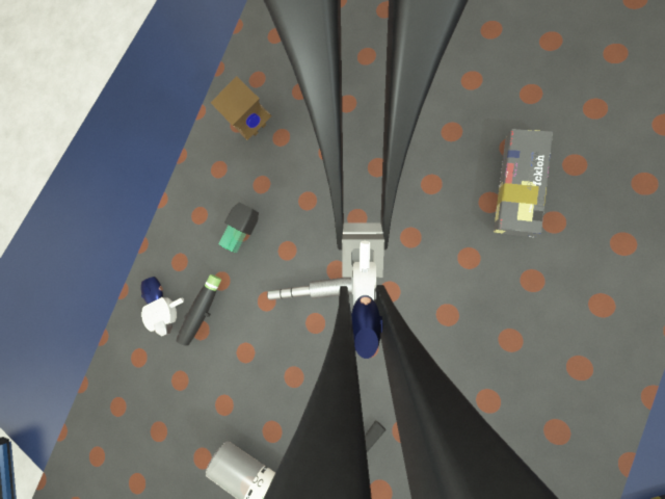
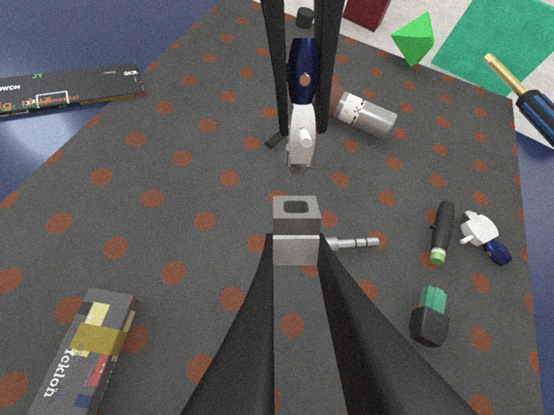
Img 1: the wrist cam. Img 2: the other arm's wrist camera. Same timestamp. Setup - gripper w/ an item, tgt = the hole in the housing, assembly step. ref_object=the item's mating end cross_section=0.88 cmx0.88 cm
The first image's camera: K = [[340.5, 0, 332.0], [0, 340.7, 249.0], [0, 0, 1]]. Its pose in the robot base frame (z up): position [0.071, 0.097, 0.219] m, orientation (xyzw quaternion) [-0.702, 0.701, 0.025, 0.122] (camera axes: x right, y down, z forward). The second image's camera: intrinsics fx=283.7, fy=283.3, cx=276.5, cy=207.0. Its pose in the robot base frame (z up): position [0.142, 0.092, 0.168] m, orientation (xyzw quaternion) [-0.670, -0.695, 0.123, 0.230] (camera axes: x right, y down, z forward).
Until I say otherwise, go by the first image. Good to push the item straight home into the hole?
Yes. It's lined up and straight, so push it straight in.
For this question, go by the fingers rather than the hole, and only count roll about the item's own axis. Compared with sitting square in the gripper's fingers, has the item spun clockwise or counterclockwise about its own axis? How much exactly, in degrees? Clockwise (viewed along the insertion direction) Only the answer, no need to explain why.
0.0 degrees
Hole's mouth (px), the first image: [362, 258]
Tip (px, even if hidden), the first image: [363, 274]
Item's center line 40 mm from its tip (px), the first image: [366, 338]
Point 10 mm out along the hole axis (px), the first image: [363, 269]
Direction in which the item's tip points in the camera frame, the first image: [0.06, -0.39, 0.92]
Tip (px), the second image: [297, 172]
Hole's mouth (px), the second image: [295, 206]
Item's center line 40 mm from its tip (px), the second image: [303, 47]
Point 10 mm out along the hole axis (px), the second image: [296, 183]
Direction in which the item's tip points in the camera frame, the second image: [-0.01, 0.87, 0.50]
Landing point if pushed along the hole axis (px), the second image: [295, 206]
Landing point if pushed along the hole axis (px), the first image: [362, 259]
